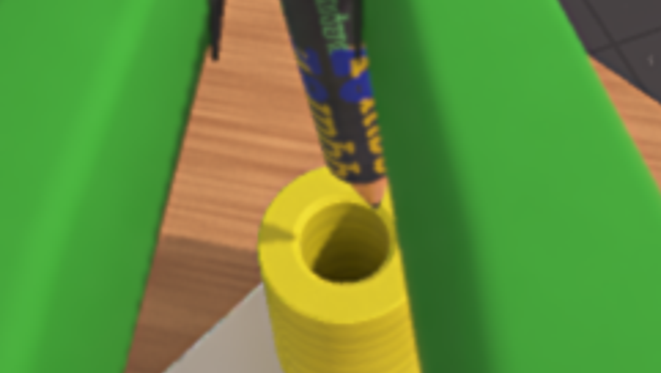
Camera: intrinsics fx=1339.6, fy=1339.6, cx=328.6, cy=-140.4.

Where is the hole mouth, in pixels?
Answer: (344, 238)
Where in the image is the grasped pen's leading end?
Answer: (376, 207)
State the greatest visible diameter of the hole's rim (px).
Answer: 91 px
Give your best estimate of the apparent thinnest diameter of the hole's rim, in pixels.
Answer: 82 px
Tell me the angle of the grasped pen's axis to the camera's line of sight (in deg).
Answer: 30.0°
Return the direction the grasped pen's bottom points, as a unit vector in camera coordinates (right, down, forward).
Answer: [0.15, 0.69, 0.71]
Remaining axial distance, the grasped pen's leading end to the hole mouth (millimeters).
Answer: 12.7 mm
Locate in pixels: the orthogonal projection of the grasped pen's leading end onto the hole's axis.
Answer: (339, 192)
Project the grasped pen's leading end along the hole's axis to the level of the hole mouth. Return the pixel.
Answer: (379, 253)
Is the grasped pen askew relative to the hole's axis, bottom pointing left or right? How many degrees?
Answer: right, 5.1°
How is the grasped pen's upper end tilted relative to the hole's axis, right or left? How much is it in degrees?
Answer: left, 5.1°
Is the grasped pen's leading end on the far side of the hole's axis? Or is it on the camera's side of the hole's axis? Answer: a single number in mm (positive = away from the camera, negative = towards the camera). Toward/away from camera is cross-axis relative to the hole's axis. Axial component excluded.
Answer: -2.8
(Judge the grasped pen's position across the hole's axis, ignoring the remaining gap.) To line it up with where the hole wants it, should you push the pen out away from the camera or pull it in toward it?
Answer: Push out
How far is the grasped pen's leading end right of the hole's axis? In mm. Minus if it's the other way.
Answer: 4.9
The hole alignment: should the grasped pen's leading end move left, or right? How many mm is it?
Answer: left, 4.9 mm
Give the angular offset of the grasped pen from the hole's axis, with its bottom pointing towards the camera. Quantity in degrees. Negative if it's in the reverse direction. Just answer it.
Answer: -1.1
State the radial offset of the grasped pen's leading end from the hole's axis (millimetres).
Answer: 5.7 mm
